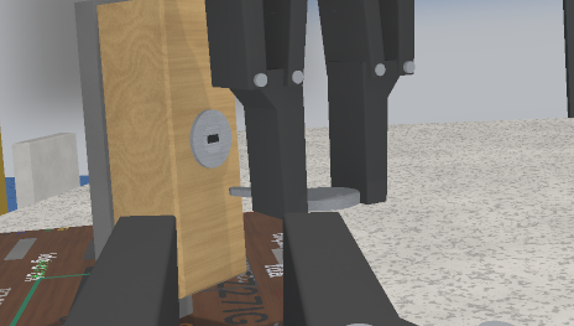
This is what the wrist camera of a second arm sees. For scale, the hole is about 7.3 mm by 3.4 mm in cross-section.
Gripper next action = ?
Tilt the held part's rear end 3° away from the camera, pivoting on its leading end. Shift the held part 21 mm up in the image and 3 mm toward the camera. Then slide it straight in.
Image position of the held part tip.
(230, 190)
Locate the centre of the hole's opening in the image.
(213, 138)
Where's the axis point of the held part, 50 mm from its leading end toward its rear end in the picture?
(329, 199)
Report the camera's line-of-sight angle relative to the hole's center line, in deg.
49°
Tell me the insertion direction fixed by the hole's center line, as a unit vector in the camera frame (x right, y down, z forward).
[-0.76, 0.01, 0.64]
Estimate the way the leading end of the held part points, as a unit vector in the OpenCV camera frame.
[-0.73, 0.01, 0.68]
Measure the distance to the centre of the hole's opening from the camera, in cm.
34.1 cm
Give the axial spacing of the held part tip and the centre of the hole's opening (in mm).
9 mm
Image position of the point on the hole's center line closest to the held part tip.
(229, 139)
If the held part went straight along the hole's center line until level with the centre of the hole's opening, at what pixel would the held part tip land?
(214, 189)
